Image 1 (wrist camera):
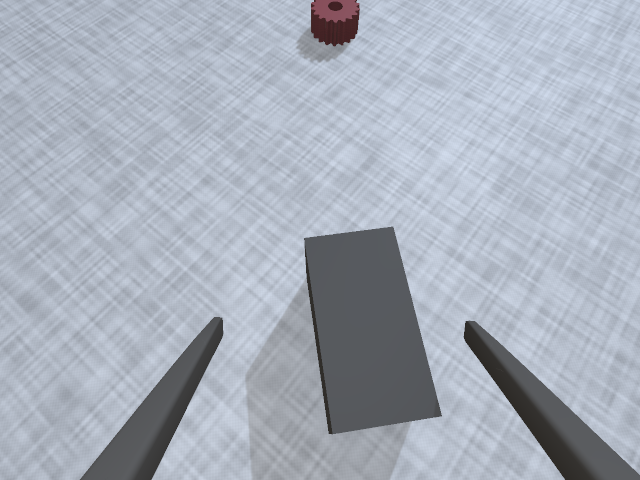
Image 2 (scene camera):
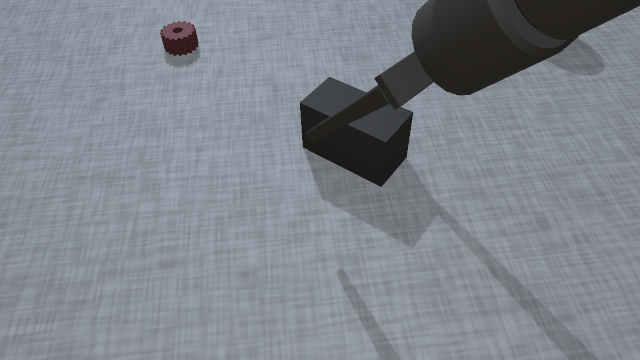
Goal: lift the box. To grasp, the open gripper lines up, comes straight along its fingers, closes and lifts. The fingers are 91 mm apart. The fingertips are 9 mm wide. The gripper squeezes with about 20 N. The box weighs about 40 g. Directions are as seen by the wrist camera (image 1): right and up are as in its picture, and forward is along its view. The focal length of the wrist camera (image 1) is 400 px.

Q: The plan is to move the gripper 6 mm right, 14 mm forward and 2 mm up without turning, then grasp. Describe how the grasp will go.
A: It's held firmly, and lifts cleanly.
